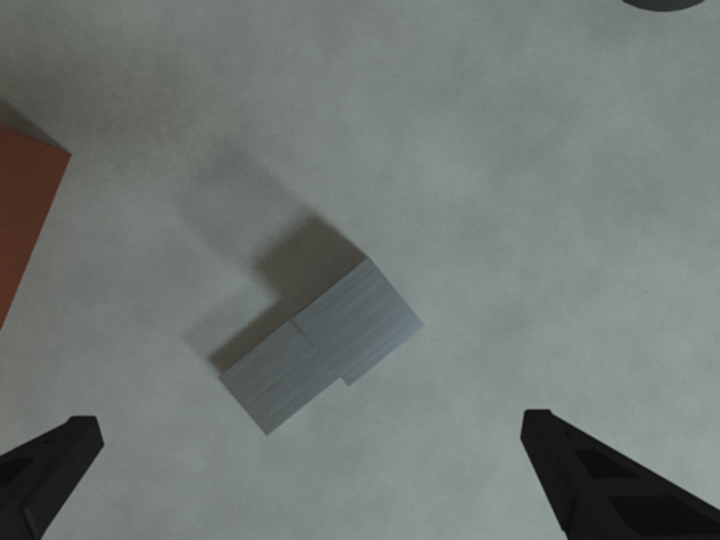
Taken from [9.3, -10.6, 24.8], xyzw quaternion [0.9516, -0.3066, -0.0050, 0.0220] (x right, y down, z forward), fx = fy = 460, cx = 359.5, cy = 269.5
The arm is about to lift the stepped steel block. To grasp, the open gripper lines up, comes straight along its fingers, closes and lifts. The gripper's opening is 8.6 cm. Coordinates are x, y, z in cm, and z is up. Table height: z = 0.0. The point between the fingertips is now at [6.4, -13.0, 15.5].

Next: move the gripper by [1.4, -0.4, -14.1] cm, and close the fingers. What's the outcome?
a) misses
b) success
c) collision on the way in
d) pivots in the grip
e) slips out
b

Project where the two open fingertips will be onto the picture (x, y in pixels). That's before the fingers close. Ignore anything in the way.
[283, 312] and [450, 309]

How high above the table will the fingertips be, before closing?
1.4 cm

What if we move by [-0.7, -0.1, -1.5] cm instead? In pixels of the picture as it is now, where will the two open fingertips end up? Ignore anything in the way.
[119, 424] and [479, 419]

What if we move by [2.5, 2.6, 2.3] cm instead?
[45, 259] and [612, 251]
